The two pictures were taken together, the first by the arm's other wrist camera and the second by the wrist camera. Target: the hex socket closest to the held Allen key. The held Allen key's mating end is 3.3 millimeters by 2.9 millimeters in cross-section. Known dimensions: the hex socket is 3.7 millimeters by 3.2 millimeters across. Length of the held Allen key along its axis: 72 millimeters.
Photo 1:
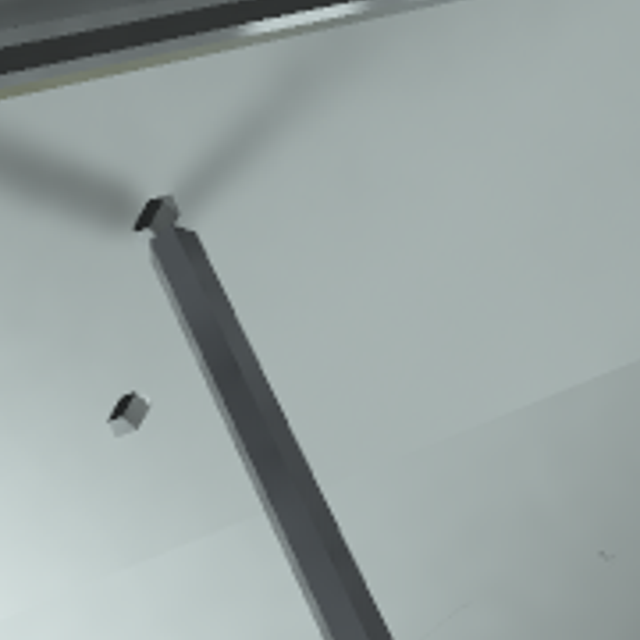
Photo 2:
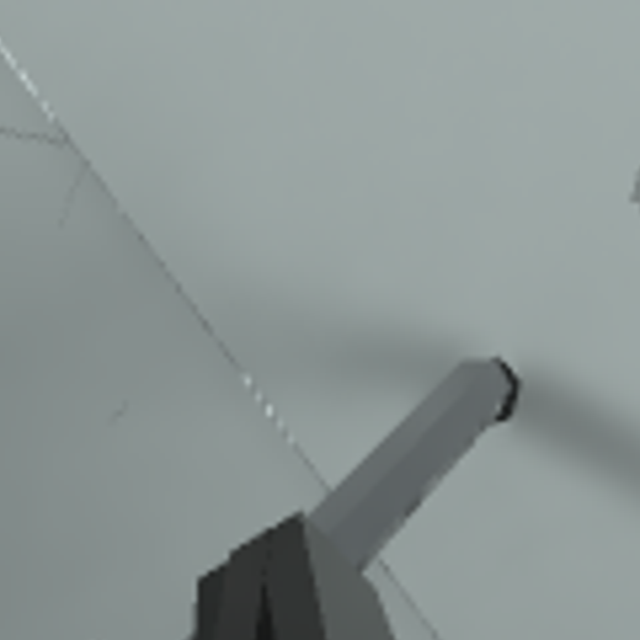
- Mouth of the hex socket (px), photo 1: (156, 221)
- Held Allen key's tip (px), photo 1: (172, 246)
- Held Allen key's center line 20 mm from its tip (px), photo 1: (271, 456)
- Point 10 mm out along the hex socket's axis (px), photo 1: (269, 308)
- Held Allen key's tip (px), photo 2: (481, 386)
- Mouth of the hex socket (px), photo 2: (490, 391)
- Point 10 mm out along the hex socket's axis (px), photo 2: (390, 370)
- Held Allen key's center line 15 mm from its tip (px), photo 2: (421, 451)
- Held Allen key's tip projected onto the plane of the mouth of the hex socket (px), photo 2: (500, 390)
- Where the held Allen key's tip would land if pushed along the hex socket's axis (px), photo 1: (150, 228)
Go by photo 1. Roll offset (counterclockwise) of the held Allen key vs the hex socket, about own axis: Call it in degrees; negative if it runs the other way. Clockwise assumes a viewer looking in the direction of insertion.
-17
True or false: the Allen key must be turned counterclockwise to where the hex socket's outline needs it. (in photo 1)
True
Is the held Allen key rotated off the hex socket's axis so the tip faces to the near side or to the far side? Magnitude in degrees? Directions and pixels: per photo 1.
19 deg to the far side
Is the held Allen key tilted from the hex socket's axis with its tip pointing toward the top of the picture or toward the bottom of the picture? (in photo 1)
Up
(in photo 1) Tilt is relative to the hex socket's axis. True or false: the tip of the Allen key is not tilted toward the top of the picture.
False
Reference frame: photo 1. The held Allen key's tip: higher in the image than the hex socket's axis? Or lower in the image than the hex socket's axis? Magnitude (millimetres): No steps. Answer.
0.6 mm lower
